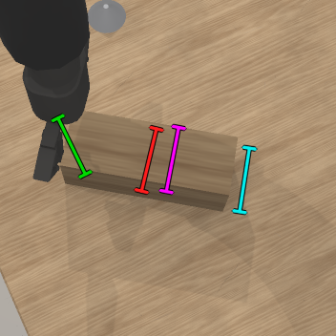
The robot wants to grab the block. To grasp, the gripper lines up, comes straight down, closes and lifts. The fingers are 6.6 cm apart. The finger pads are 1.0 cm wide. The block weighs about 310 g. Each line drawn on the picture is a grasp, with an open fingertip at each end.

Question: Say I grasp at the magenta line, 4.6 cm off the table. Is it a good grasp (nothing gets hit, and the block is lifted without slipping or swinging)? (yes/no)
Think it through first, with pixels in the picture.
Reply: Open fingertips: [166, 191] and [178, 127]
Way in: clear.
The fingers overlap it by 0.9 cm from their tips.
Width at the pads: 5.8 cm
Once gripped, the pads press on it head-on.
Weight: about 310 g
Center of mass: [149, 161], 2.2 cm horizontally from the middle of where it's gripped
The pads can hold that.
Answer: yes
